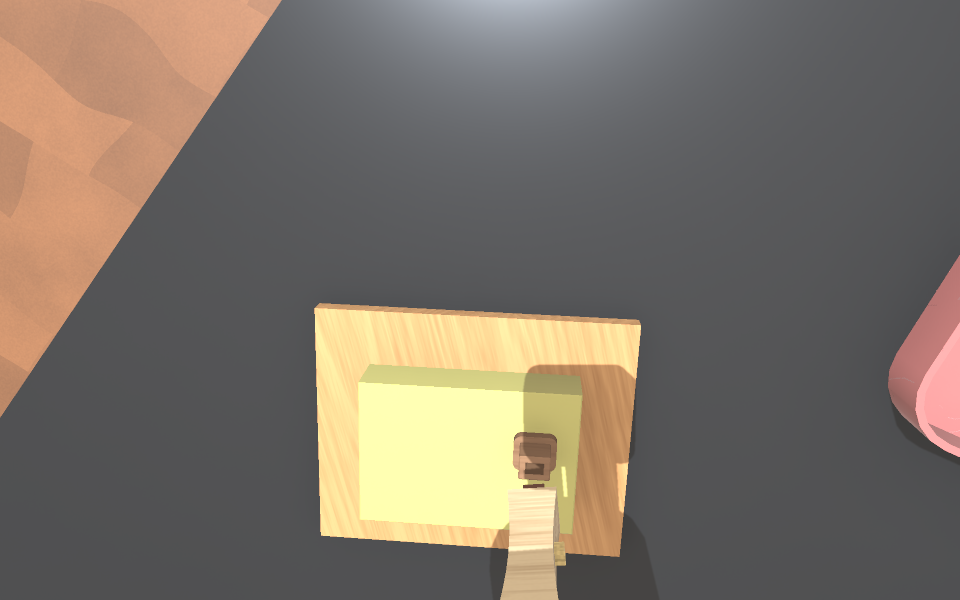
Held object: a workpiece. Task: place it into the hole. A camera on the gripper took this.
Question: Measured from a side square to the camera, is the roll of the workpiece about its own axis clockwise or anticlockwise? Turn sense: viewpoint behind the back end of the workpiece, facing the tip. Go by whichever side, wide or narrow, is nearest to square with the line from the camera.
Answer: anticlockwise

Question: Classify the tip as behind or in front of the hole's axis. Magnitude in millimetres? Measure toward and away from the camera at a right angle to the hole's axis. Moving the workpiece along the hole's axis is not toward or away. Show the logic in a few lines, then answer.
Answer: Tip at [534, 489], hole at [534, 469]
Gap along the axis ≈ 51.7 mm
Pushed straight in, it lands at [536, 404]
Its miss has a component of 64.7 px toward the viewer
Scale that way ≈ 3.03 px/mm
Offset = 64.7 / 3.03 = 21.4 mm
So: in front, 21.4 mm
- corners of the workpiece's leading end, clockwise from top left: [523, 484], [544, 483], [545, 494], [524, 496]
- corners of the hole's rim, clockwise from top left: [525, 463], [544, 464], [543, 475], [524, 473]
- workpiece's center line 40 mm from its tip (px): [532, 596]
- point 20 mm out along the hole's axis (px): [533, 502]
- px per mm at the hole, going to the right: 3.3
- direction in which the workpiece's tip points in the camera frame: [0.07, -0.27, 0.96]
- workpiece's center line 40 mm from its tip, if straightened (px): [532, 596]
